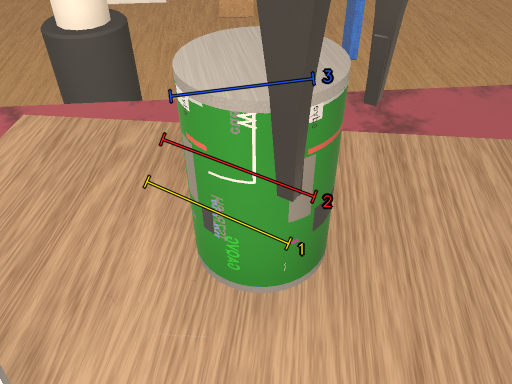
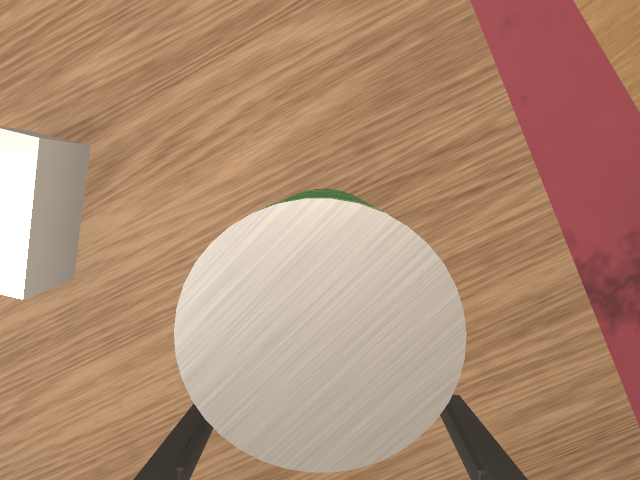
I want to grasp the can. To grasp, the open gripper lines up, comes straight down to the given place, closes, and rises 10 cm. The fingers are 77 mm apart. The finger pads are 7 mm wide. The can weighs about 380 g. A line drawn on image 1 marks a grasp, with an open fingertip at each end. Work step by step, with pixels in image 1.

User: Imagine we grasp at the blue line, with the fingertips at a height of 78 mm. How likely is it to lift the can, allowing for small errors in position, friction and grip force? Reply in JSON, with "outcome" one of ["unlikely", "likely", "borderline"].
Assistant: Open fingertips: (170, 96) and (313, 78)
Way in: clear.
The fingers overlap it by 32 mm from their tips.
They meet a corner or a slope.
That's too steep for friction to hold.
Answer: {"outcome": "unlikely"}
